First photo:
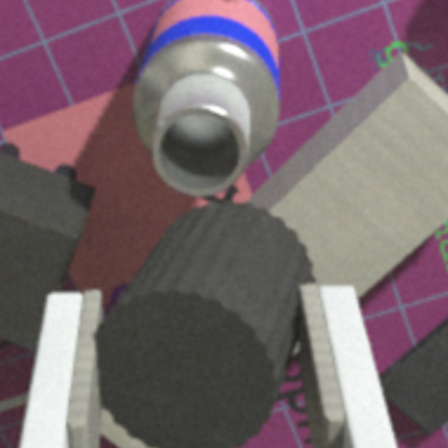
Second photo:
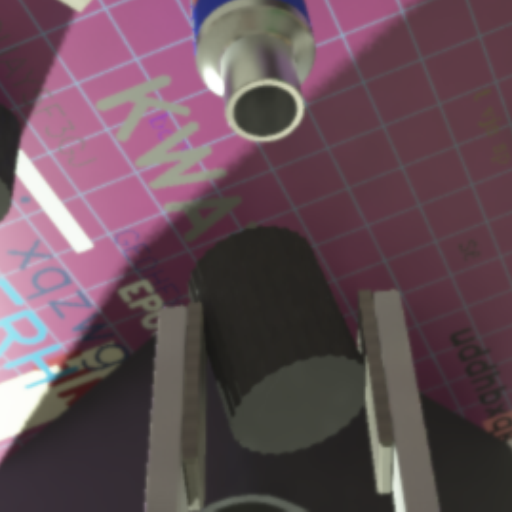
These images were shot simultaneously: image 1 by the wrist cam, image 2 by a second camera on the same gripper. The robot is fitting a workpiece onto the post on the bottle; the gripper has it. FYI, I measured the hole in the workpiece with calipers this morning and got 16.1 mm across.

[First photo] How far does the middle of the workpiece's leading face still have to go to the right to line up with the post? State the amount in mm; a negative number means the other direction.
-6
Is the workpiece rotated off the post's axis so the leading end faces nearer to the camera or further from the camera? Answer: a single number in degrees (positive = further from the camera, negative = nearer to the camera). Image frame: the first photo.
1
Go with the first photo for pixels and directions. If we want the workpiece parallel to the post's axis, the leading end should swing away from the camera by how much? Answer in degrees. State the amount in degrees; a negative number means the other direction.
-1
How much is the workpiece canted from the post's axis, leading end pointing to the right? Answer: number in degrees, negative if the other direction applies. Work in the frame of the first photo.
11
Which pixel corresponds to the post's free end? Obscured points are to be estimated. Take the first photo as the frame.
(199, 152)
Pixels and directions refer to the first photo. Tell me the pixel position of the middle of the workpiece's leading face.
(233, 277)
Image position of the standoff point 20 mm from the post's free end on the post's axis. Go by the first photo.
(192, 206)
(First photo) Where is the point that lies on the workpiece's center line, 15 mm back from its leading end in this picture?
(204, 333)
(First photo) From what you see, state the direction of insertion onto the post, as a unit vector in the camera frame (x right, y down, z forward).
[0.08, -0.46, 0.88]
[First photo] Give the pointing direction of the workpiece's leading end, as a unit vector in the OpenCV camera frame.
[0.26, -0.42, 0.87]
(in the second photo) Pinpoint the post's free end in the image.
(265, 111)
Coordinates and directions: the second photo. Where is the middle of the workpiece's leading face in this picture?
(251, 273)
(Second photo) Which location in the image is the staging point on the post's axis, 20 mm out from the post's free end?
(277, 181)
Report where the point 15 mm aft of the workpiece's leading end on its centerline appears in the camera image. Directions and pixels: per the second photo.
(280, 349)
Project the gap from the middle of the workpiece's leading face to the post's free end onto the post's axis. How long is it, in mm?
41 mm
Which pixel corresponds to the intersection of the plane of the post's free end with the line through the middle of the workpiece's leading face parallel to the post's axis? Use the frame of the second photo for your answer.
(232, 113)
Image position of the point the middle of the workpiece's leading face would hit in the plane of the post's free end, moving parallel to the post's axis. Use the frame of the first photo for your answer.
(240, 153)
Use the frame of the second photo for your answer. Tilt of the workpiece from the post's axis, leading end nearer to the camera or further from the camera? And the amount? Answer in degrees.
3 degrees nearer
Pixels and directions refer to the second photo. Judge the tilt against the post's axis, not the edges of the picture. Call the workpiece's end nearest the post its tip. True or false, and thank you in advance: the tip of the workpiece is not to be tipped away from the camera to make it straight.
False
